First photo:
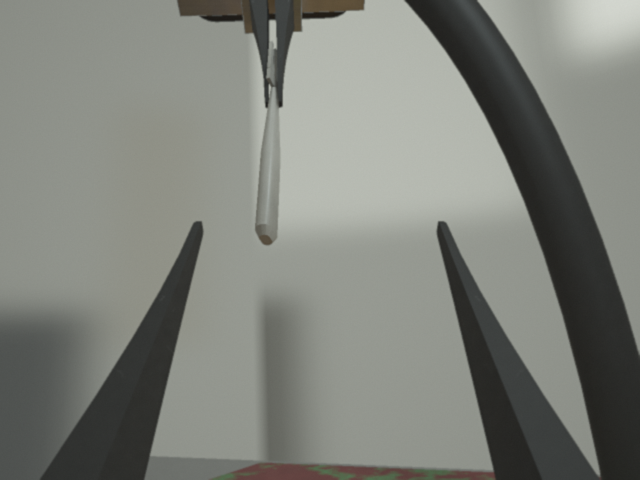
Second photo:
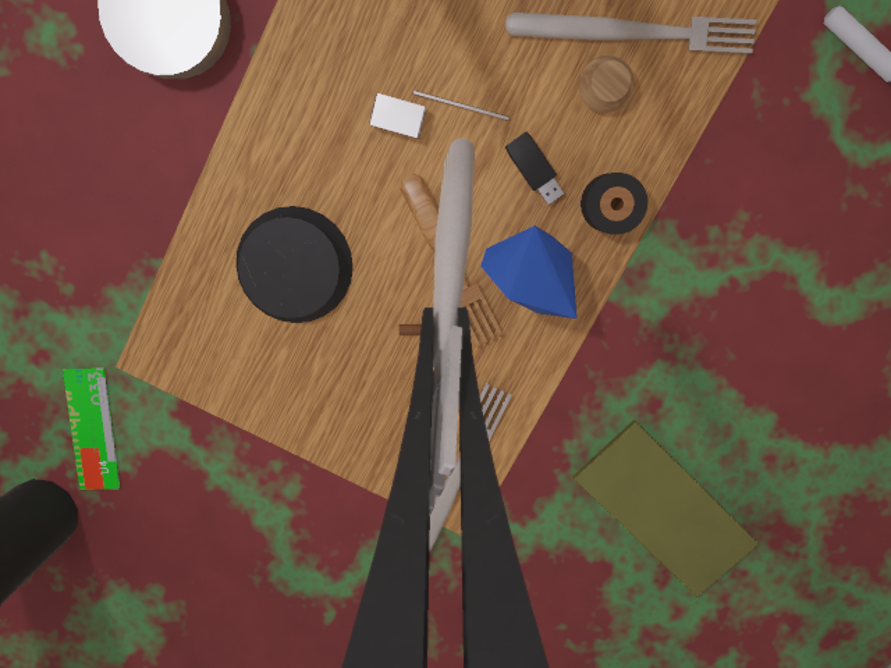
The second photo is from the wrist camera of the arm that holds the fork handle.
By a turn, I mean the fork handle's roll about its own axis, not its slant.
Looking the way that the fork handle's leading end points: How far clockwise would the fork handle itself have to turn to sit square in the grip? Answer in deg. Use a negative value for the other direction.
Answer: -19

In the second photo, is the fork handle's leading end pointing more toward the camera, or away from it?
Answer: away

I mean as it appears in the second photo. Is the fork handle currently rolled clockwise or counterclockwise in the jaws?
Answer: clockwise

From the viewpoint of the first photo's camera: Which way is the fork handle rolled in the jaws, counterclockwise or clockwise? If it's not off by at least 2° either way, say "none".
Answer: counterclockwise
